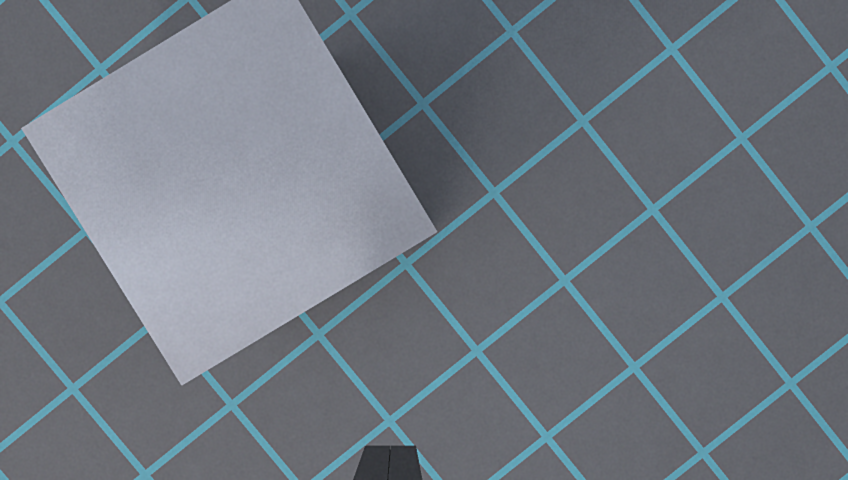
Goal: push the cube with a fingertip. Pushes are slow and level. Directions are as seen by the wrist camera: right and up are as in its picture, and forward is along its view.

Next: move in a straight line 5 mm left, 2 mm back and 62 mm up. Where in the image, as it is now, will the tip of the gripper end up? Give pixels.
(366, 161)

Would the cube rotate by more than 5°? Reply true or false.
true

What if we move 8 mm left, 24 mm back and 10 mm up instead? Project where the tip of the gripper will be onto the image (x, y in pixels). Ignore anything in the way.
(332, 459)
